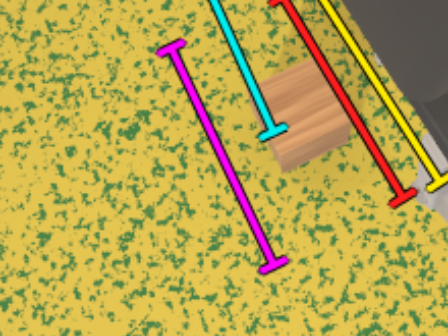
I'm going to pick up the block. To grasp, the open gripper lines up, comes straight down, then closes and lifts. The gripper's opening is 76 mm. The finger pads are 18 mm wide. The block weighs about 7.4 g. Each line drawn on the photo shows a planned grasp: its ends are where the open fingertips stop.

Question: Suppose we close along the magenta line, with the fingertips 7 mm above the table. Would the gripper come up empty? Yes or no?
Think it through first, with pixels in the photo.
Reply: Open fingertips: [171, 47] and [273, 265]
Way in: clear.
Between the pads: nothing. They close 6 mm to the side of it.
Answer: Yes
